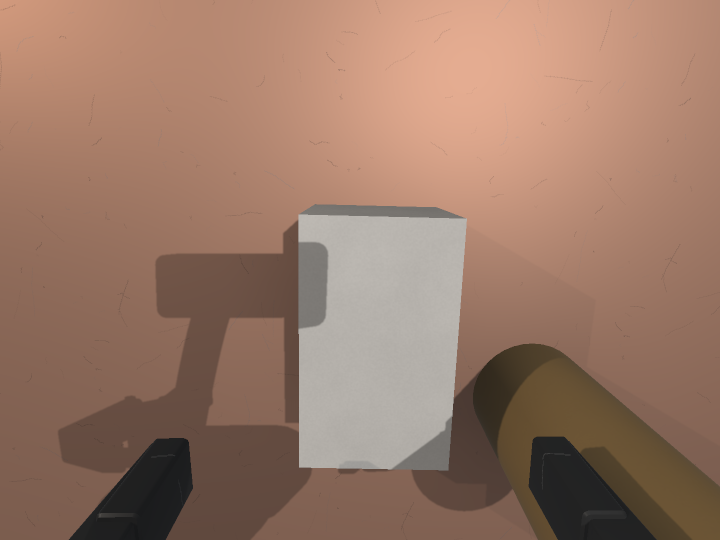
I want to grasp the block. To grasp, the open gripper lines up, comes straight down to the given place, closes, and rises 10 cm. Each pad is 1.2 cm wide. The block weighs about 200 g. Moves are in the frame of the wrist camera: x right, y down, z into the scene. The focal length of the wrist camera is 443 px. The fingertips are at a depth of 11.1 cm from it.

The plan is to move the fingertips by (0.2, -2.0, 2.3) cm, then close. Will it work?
No
